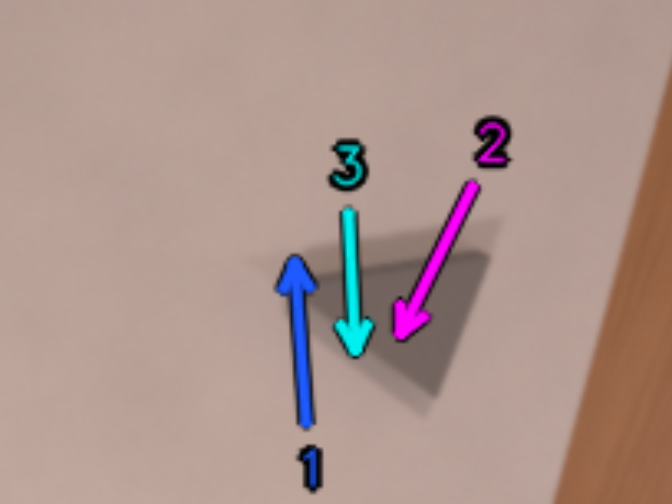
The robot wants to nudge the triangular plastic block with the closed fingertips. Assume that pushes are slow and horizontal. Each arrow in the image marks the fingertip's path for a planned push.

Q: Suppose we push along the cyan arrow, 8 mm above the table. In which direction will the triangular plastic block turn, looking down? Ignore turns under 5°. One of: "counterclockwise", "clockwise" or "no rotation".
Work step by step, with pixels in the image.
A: The push goes from (348, 212) to (355, 350).
In the image, it goes mostly down.
The center of mass is at (400, 312).
The push's line passes left of the center of mass.
Pushing down, left of the center of mass, turns it counterclockwise.
Answer: counterclockwise
